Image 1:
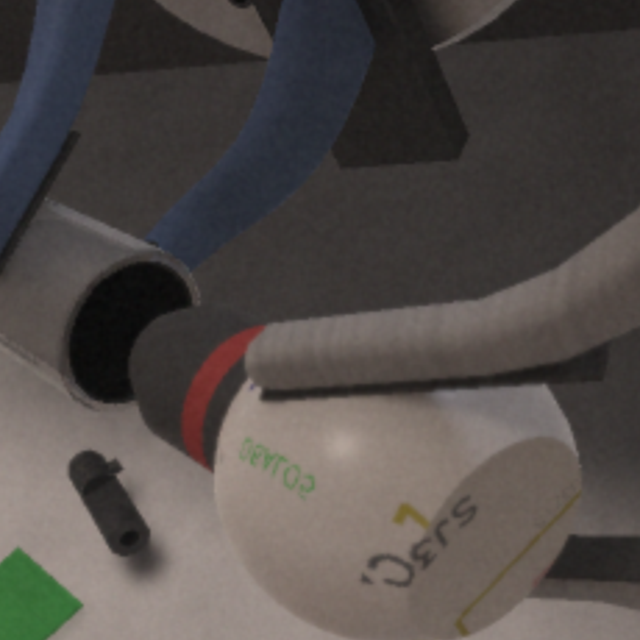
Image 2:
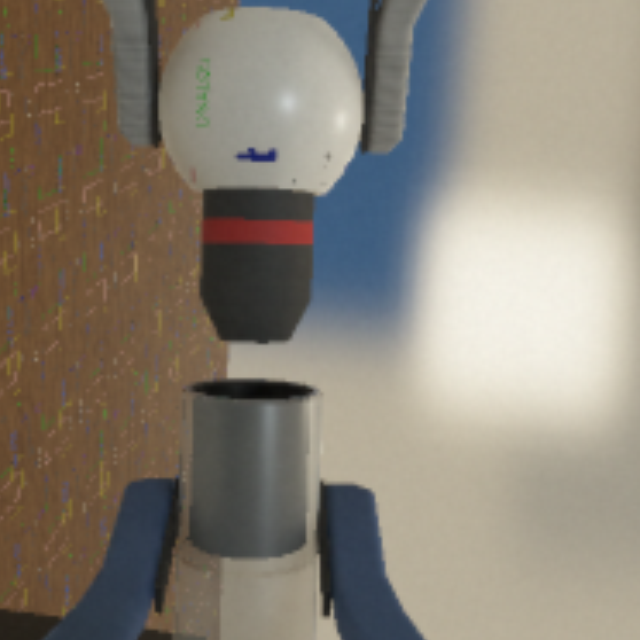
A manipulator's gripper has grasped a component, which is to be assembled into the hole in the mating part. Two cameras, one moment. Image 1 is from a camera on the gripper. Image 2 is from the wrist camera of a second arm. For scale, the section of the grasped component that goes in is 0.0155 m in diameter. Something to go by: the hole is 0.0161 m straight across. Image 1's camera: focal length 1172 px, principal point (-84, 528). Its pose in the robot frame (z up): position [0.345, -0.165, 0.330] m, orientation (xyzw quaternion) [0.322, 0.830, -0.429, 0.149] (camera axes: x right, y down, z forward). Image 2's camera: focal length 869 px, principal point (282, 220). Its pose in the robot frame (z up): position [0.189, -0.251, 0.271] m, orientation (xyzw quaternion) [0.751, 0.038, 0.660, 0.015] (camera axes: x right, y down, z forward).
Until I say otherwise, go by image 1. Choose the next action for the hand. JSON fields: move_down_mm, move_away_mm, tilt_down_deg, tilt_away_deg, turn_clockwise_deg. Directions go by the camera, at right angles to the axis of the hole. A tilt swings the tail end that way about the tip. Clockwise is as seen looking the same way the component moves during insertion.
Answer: {"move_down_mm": -0.2, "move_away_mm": 0.2, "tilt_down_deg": 0, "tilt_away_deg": 0, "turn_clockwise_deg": 0}
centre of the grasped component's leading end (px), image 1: (166, 355)
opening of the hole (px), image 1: (132, 334)
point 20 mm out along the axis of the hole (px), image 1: (247, 399)
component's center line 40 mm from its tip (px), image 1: (457, 520)
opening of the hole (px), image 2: (252, 388)
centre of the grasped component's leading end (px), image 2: (254, 339)
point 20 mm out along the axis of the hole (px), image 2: (256, 244)
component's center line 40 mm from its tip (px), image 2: (262, 53)
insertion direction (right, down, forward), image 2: [-0.03, 1.00, -0.03]
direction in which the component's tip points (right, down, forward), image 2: [-0.03, 1.00, -0.03]
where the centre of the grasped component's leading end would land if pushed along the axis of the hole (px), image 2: (253, 388)
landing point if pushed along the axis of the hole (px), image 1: (130, 335)
